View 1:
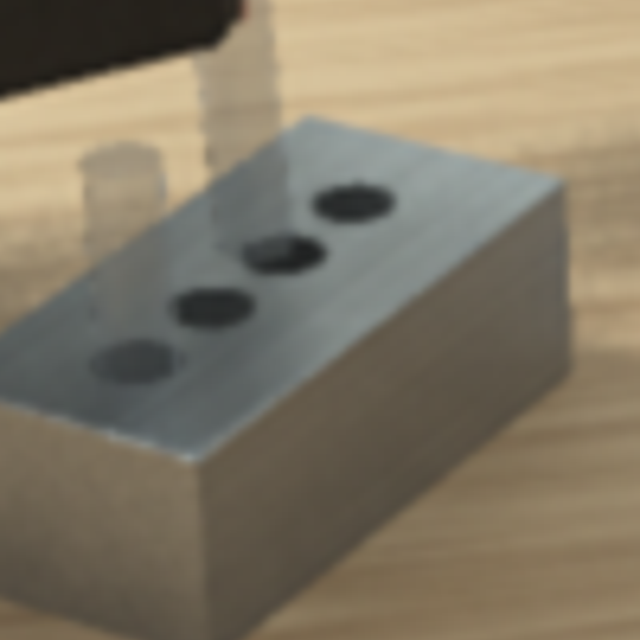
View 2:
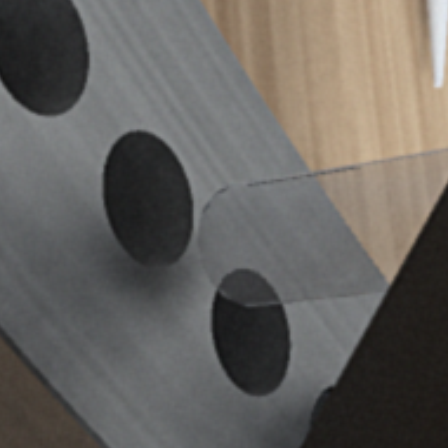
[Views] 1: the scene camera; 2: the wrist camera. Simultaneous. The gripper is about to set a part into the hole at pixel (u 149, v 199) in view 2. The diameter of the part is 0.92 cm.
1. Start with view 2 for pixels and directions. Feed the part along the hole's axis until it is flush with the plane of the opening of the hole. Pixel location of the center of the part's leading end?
(193, 252)

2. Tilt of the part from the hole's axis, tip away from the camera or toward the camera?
away

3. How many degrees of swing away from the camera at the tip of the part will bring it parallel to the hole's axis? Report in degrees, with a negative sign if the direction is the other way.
-2

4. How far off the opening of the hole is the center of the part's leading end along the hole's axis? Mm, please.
4 mm

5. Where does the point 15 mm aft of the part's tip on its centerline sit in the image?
(403, 223)

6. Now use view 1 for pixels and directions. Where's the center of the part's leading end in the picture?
(255, 245)

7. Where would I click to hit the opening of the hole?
(283, 255)

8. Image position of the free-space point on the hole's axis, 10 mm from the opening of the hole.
(278, 178)

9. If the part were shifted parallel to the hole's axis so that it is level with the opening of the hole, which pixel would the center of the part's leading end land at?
(257, 276)

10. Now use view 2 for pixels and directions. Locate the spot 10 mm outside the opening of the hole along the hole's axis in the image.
(256, 179)

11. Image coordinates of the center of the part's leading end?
(234, 246)

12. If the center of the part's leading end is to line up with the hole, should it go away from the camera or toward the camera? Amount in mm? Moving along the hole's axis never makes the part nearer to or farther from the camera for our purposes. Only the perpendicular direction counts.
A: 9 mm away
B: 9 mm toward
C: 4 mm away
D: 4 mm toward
D

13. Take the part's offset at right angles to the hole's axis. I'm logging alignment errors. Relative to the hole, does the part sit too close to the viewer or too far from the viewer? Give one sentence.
It sits too far from the viewer.

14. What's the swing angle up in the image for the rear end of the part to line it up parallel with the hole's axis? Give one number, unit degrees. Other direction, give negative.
1

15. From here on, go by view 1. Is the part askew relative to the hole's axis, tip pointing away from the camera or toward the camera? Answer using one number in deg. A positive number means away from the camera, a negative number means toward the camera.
-1

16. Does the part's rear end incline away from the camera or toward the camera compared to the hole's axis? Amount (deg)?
away, 1°
